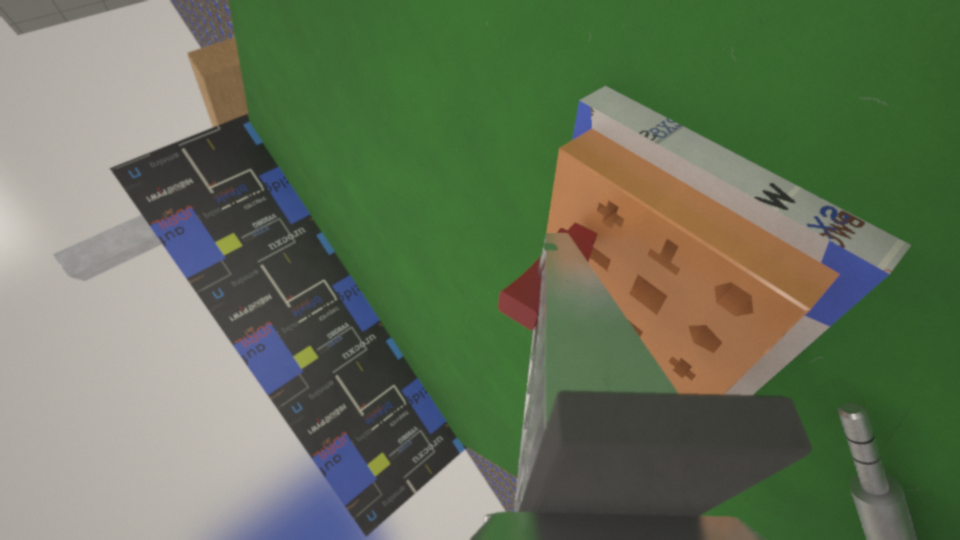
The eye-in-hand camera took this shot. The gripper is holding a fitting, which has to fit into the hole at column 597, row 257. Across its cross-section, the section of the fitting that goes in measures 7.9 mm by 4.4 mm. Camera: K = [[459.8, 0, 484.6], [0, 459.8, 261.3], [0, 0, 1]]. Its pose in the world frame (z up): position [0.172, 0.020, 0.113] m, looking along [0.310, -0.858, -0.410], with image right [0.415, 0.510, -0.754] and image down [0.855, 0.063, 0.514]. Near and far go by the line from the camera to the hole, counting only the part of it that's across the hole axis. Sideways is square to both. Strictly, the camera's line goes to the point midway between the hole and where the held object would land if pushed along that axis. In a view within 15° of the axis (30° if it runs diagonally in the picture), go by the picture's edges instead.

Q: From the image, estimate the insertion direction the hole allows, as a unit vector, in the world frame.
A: [0.00, 0.00, -1.00]

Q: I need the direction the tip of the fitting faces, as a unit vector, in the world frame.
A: [-0.07, -0.22, -0.97]

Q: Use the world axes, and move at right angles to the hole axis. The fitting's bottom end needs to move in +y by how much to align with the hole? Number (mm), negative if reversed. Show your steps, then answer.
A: Move down in the image ≈ 8.3 mm, along [0.89, 0.45, 0.00]
Move away from the camera ≈ 4.3 mm, along [0.45, -0.89, 0.00]
y: 8.3 × 0.45 + 4.3 × -0.89 = -0.1 mm
So: -0.1

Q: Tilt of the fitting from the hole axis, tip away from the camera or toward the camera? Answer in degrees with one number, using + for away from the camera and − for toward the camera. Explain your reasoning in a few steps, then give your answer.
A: If it were straight, the fitting would be seen about 54° from end-on
It's seen about 45° from end-on
Its back end leans 54 - 45 = 9° toward the camera, so its tip points away from the camera
So: +9

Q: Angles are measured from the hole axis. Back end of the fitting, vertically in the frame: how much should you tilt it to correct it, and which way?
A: 9°, up

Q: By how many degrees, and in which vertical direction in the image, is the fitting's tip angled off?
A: 9° up

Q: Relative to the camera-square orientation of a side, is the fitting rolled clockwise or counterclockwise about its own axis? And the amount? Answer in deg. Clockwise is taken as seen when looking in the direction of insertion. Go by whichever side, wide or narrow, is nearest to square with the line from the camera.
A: 18° counterclockwise

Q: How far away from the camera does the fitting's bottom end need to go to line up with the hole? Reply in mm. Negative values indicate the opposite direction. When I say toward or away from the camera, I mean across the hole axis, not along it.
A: +4.3

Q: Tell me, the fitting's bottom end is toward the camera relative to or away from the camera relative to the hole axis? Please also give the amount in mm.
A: 4.3 mm toward

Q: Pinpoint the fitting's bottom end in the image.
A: x=584, y=232

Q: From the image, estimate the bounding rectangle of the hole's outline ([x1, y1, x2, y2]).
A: [585, 243, 610, 271]

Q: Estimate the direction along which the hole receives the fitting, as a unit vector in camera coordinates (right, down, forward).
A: [0.75, -0.51, 0.41]

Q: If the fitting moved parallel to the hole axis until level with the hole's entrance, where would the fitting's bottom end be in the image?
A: x=587, y=230

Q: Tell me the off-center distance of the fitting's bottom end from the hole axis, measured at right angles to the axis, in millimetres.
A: 9.3
